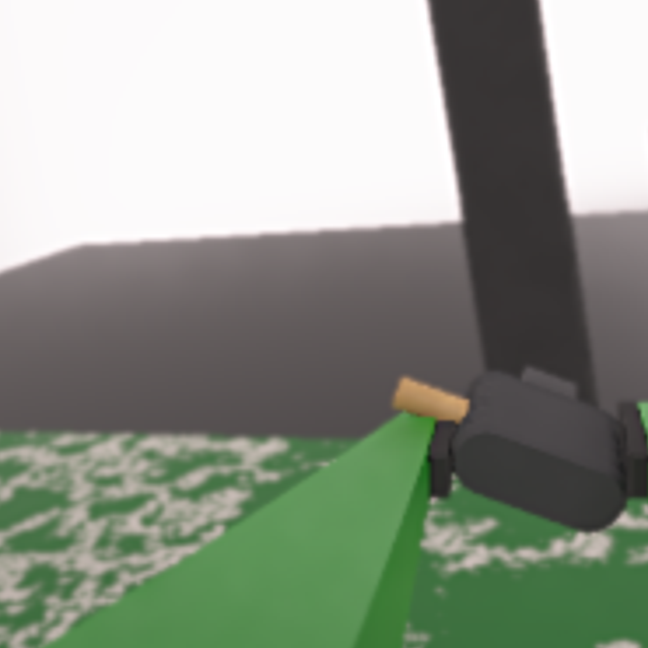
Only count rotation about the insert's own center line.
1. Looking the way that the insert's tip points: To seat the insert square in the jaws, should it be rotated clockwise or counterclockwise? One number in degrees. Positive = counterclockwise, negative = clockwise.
21
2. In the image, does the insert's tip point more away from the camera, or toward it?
away
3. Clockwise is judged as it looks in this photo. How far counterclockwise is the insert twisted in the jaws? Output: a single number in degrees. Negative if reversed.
-21
